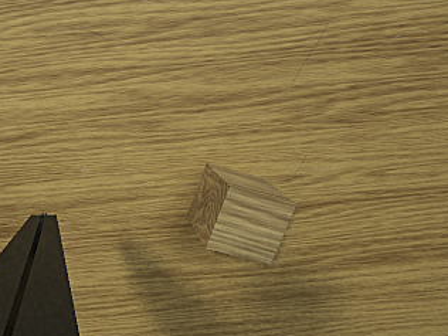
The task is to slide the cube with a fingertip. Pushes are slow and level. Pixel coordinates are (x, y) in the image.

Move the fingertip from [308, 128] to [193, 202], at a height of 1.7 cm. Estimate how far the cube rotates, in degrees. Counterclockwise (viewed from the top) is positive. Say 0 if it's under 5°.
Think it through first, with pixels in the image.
In the image, it goes mostly left.
The center of mass is at [236, 210].
The push's line passes above the center of mass.
Pushing left, above the center of mass, turns it counterclockwise.
Answer: 44
